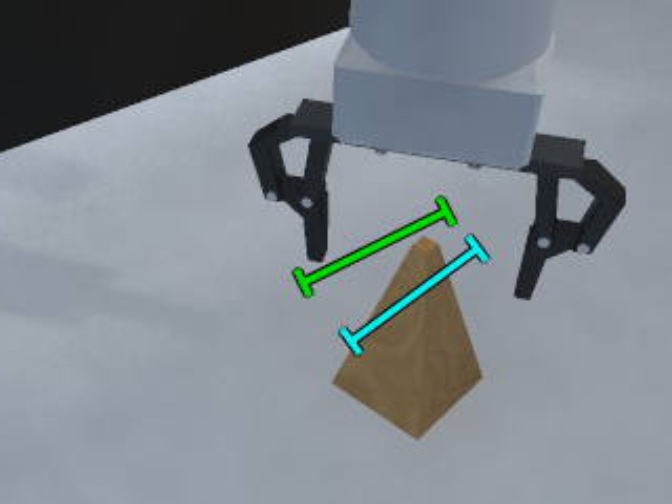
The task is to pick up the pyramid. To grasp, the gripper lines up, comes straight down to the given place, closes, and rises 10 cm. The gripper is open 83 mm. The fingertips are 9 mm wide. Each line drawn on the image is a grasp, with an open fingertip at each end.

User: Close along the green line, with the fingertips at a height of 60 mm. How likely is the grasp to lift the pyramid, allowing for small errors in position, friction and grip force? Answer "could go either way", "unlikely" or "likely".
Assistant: unlikely
